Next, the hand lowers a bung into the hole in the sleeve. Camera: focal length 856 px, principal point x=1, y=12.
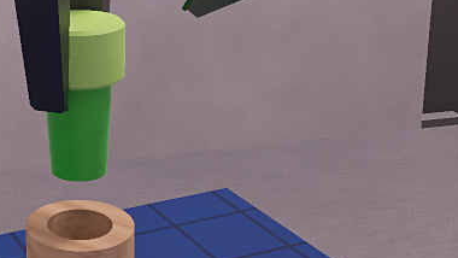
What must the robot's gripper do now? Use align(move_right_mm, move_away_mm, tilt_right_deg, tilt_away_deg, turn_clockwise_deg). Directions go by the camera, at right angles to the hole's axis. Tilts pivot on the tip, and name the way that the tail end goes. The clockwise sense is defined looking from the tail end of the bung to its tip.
align(0.1, 0.0, 0, 0, 0)
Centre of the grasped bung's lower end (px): x=78, y=169
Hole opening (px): x=79, y=224
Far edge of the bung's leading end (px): x=78, y=158
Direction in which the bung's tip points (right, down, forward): [0.03, 0.97, 0.23]
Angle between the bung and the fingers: 0 degrees
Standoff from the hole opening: 16.9 mm
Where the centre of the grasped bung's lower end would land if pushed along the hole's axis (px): x=79, y=224
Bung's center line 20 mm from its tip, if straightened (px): x=78, y=103
